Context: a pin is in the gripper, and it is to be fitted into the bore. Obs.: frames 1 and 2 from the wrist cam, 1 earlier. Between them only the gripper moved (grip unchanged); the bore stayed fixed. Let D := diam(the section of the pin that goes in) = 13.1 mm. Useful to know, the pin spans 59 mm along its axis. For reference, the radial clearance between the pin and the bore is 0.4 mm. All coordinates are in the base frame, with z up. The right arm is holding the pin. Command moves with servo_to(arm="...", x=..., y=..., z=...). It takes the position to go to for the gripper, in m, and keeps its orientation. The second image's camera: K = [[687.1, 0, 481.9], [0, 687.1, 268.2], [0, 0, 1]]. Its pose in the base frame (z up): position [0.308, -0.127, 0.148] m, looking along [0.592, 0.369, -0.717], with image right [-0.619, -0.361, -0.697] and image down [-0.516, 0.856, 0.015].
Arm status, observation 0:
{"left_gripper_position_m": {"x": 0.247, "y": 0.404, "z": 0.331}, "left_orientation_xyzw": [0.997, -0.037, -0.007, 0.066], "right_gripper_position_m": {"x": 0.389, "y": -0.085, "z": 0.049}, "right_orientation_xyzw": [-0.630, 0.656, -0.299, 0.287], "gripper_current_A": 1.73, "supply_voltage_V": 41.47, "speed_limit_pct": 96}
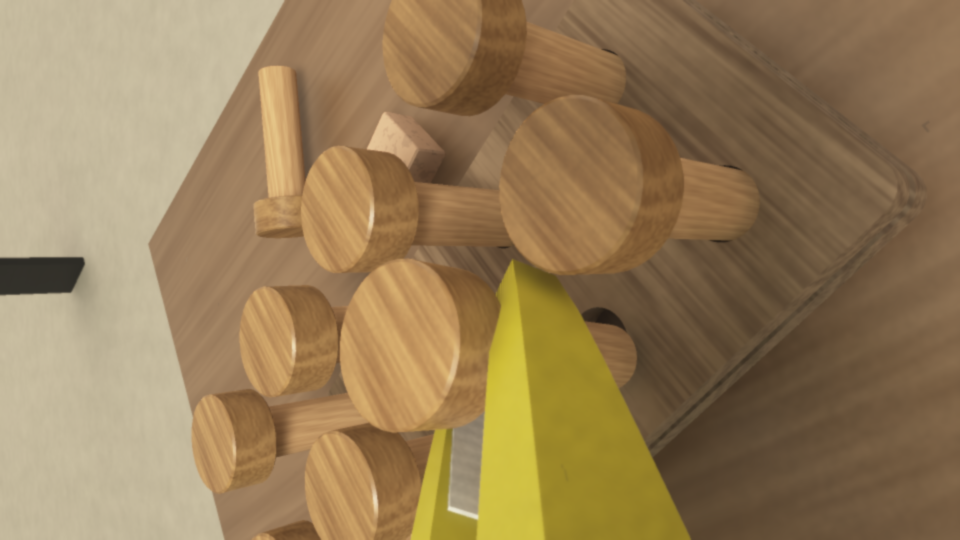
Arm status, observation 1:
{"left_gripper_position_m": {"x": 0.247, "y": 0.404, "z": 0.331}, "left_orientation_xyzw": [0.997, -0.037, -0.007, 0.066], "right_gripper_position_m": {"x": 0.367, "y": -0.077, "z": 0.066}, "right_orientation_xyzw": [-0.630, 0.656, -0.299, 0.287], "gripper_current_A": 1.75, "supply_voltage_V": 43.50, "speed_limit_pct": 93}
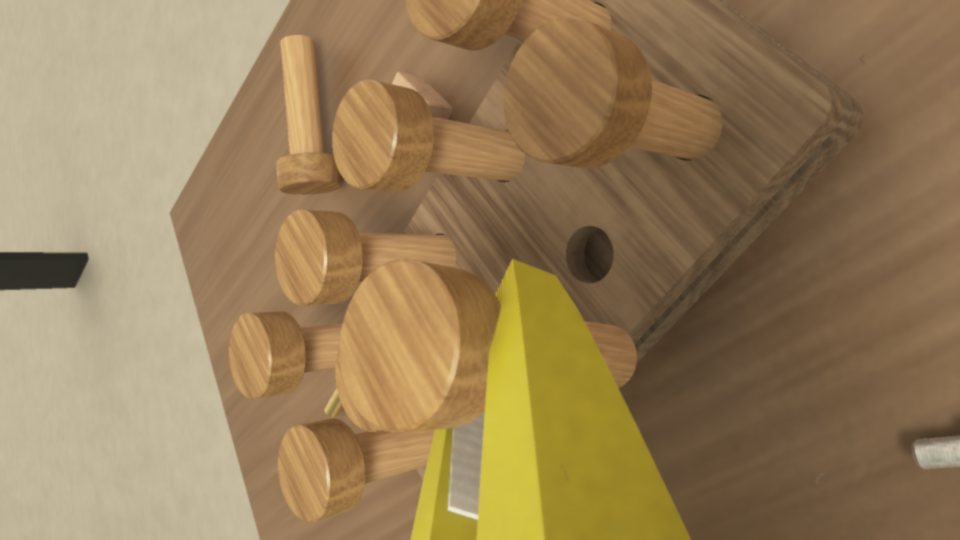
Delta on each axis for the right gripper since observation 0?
{"x": -0.022, "y": 0.008, "z": 0.017}
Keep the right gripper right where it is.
servo_to(arm="right", x=0.367, y=-0.077, z=0.066)
